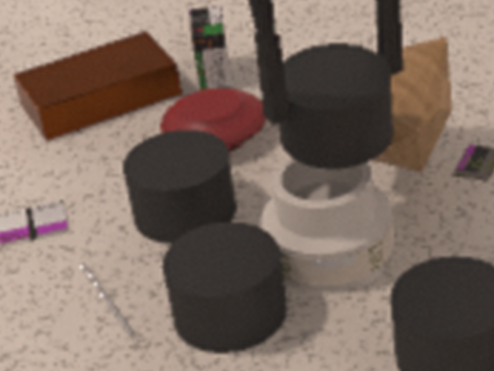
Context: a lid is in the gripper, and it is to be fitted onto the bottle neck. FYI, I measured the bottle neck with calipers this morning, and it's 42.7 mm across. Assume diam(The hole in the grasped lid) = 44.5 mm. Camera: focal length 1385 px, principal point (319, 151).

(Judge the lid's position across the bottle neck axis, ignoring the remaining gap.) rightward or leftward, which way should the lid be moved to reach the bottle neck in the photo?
leftward
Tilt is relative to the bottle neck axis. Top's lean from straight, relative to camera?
3° toward the camera.
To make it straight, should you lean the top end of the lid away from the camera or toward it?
away
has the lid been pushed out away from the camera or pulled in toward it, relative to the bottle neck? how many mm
pushed out away from the camera, 9.7 mm
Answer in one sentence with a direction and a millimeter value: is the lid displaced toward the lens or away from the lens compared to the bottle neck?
It is displaced 9.7 mm away from the lens.
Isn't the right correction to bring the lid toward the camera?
Yes
